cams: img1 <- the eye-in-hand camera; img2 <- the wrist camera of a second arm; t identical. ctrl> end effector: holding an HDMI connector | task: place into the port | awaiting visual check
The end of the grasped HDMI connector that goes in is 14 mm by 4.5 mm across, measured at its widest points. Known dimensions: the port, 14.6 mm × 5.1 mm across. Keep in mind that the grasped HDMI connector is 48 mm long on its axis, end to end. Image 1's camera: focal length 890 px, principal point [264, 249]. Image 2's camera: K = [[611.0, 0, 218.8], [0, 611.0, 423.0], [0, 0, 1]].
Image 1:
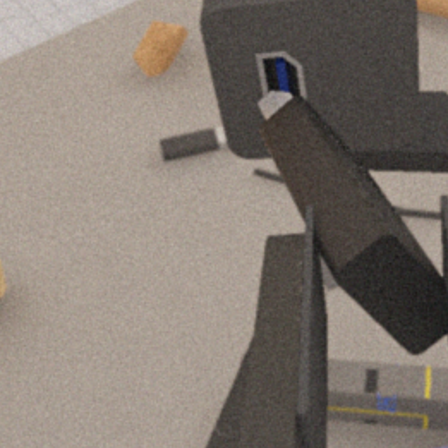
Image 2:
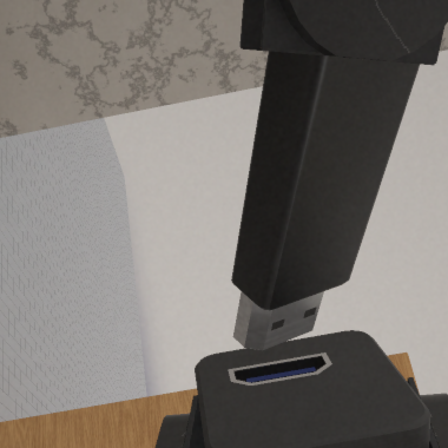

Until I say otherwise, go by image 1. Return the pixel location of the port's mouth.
[284, 94]
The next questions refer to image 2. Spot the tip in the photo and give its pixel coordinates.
[278, 332]
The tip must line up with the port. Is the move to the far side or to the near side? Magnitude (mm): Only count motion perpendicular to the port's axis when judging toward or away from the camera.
Far side, 2.1 mm
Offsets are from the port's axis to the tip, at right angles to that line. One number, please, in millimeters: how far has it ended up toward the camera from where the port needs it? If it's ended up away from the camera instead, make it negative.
+2.1 mm
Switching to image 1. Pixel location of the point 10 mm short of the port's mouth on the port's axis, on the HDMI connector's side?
[282, 135]
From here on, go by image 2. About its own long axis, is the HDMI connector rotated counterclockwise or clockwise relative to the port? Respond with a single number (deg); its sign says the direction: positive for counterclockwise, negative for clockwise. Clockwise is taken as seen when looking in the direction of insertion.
30
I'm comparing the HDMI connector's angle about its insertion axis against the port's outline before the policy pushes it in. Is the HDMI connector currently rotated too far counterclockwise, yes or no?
Yes.
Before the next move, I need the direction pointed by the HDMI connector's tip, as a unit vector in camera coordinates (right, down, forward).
[-0.12, 0.68, 0.73]
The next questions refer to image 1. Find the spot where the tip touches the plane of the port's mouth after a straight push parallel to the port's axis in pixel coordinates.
[298, 93]
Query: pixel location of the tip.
[297, 123]
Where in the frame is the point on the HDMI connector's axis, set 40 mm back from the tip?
[378, 257]
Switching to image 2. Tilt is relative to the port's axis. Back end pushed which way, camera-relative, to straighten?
Away from the camera.
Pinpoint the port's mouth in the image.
[280, 370]
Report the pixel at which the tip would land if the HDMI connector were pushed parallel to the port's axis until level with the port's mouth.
[282, 376]
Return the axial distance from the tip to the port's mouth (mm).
7.4 mm
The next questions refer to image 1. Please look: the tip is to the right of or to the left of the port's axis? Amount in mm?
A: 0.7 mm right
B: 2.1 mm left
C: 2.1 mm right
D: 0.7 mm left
C
